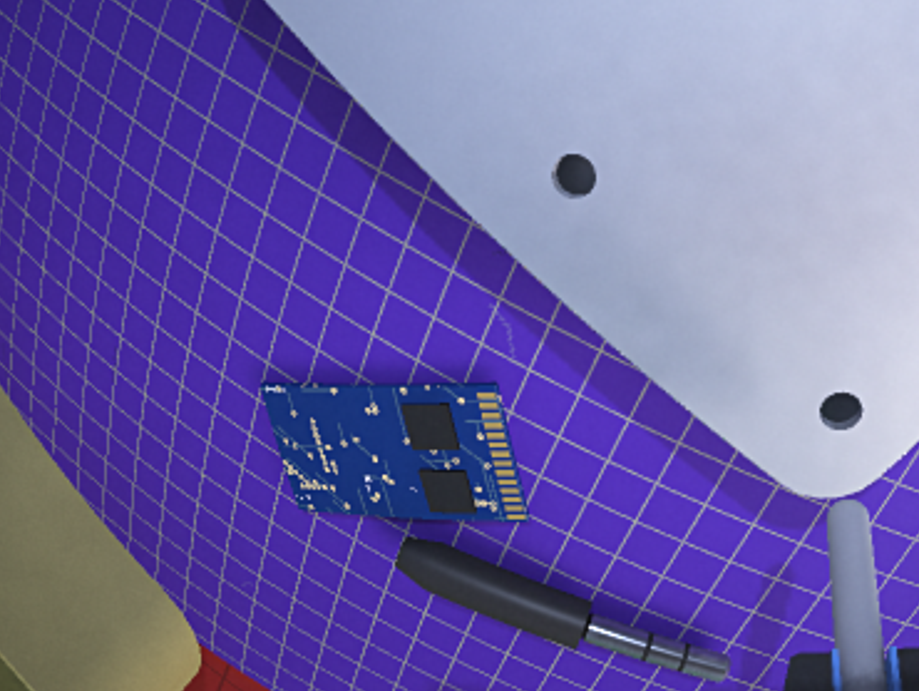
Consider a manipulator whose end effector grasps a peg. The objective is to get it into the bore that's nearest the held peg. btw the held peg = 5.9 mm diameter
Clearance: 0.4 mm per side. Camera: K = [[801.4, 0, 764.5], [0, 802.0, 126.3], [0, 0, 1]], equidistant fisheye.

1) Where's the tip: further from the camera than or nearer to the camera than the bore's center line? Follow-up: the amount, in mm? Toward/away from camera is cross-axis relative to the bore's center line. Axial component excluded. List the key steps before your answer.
Tip at (846, 503), bore at (841, 411)
Gap along the axis ≈ 15.2 mm
Pushed straight in, it lands at (837, 452)
Its miss has a component of 39.9 px further from the camera
Scale that way ≈ 5.52 px/mm
Offset = 39.9 / 5.52 = 7.2 mm
Answer: Further, 7.2 mm
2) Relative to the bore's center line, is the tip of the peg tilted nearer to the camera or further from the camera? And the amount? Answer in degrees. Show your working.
If it were straight, the peg would be seen about 33° from end-on
It's seen about 54° from end-on
Its tail end leans 54 - 33 = 21° further from the camera, so its tip points nearer to the camera
Answer: Nearer, 21°
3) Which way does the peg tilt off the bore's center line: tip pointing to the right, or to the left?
Right
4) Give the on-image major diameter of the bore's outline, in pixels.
43 px
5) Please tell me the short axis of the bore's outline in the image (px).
38 px
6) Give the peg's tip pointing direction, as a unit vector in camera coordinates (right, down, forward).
[0.00, -0.44, 0.90]
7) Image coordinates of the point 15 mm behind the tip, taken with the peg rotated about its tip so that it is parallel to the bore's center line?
(857, 565)
